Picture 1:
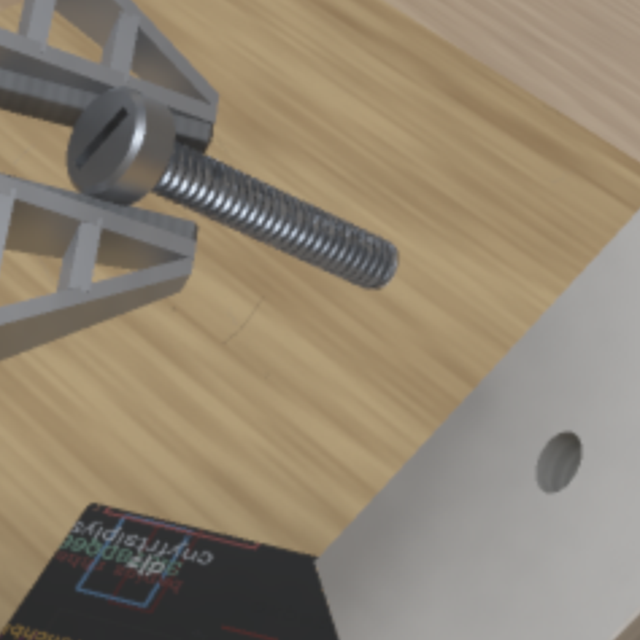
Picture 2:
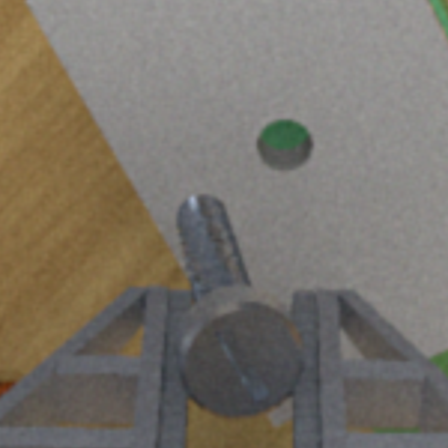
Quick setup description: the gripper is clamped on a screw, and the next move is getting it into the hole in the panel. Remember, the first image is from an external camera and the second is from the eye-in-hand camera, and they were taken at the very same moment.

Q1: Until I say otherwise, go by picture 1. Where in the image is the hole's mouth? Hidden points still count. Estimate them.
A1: [558, 462]

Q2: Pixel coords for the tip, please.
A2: [380, 266]

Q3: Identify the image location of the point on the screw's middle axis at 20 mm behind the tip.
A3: [248, 205]

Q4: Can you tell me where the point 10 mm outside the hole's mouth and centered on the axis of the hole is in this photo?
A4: [496, 431]

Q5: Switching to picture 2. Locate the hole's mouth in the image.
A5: [284, 145]

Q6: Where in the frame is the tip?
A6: [201, 217]

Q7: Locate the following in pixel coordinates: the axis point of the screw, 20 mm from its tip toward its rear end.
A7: [219, 281]

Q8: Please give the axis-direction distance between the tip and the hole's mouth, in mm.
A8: 32.1 mm

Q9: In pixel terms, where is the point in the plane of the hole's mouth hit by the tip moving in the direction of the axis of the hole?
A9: [210, 117]

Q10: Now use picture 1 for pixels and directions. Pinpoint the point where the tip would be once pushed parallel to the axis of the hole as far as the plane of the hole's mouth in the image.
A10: [586, 374]

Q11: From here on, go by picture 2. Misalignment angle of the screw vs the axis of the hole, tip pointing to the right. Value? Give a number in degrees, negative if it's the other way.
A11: -7

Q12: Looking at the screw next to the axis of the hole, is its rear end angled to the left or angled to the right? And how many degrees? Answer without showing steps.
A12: Right, 7 degrees

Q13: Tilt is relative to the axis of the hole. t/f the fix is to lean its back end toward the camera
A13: false

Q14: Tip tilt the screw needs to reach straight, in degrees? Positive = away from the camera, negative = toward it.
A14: -6°

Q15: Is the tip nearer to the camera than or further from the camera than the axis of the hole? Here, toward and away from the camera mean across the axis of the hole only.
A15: Nearer

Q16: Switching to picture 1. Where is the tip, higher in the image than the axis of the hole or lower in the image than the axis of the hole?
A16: Higher

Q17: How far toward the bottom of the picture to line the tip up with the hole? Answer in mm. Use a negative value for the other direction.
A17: 10.4
